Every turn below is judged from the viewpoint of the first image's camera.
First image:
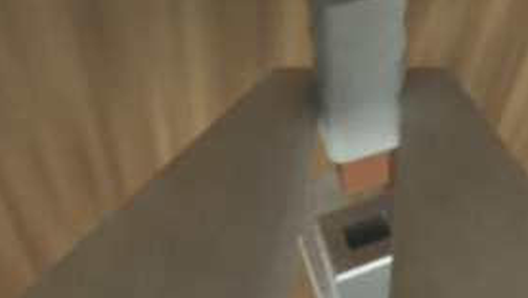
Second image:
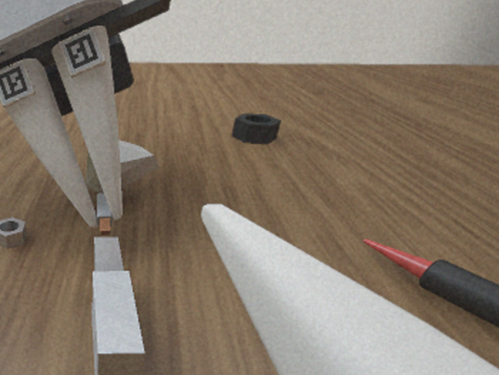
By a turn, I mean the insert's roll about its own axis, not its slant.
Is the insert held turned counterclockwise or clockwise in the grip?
Counterclockwise
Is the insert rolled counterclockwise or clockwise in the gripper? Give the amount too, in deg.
Counterclockwise, 20°
